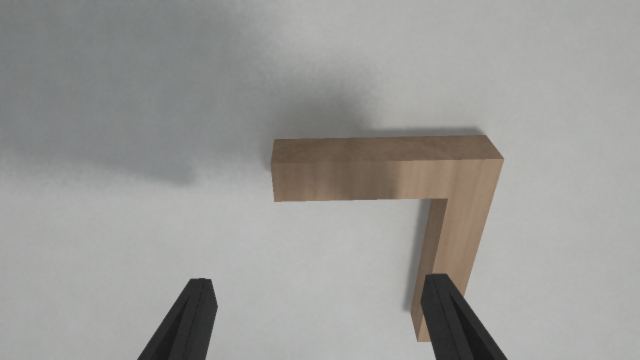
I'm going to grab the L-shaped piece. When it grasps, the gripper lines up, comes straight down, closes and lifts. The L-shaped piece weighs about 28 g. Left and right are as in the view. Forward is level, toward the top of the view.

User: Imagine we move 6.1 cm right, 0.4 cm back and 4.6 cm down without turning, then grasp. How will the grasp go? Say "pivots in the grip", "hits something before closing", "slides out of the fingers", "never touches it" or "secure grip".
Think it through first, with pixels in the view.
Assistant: Open fingertips: (390, 206) and (544, 203)
Their height above the table: 0.5 cm
Way in: clear.
The fingers overlap it by 1.2 cm from their tips.
Width at the pads: 1.5 cm
Once gripped, the pads press on it head-on.
Weight: about 28 g
Center of mass: (417, 223), 1.6 cm horizontally from the middle of where it's gripped
The pads can hold that.
Answer: secure grip
